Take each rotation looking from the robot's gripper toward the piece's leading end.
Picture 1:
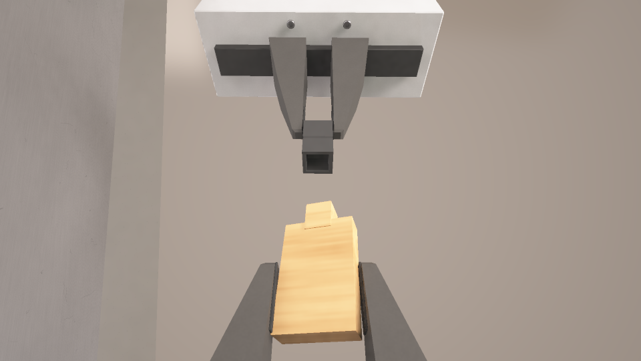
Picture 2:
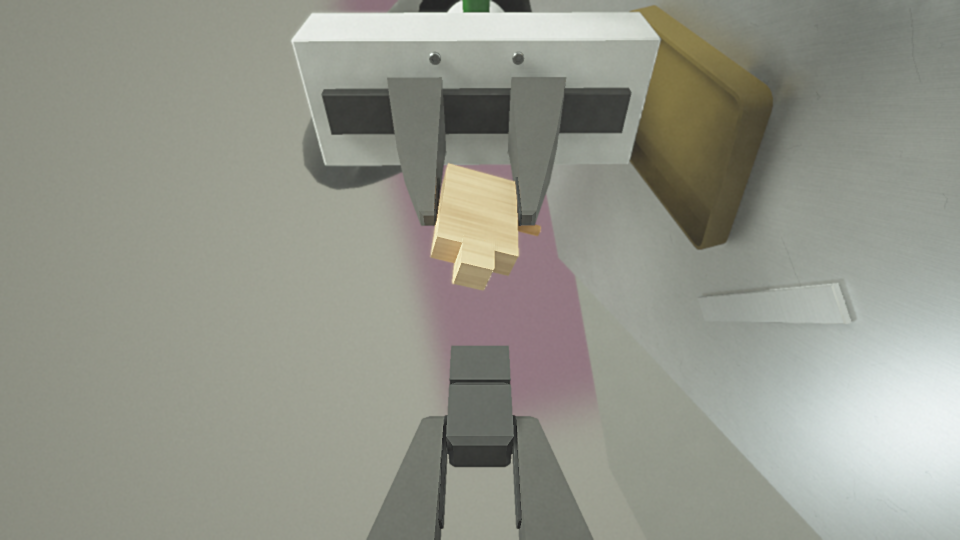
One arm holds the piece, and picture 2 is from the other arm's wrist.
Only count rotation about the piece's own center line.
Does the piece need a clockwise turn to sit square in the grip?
Yes

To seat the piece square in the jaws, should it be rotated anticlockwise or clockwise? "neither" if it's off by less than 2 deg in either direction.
Clockwise
